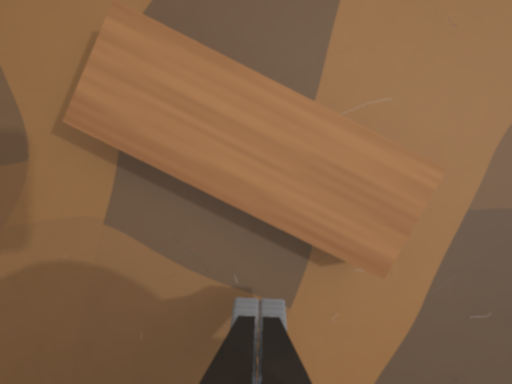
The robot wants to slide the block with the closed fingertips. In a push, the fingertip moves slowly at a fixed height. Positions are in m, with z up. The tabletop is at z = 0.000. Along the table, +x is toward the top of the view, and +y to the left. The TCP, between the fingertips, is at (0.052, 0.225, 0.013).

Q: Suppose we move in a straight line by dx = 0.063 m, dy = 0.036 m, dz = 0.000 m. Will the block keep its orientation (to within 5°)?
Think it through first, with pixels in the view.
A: The push goes from (259, 307) to (139, 101).
In the view, it goes mostly up.
The center of mass is at (254, 145).
The push's line passes left of the center of mass.
Pushing up, left of the center of mass, turns it clockwise.
Answer: No

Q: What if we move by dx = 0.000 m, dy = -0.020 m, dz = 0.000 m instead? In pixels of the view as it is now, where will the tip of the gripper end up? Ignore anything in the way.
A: (321, 307)

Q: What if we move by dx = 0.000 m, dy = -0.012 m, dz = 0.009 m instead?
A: (300, 321)

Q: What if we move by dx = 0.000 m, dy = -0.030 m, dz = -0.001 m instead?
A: (354, 306)
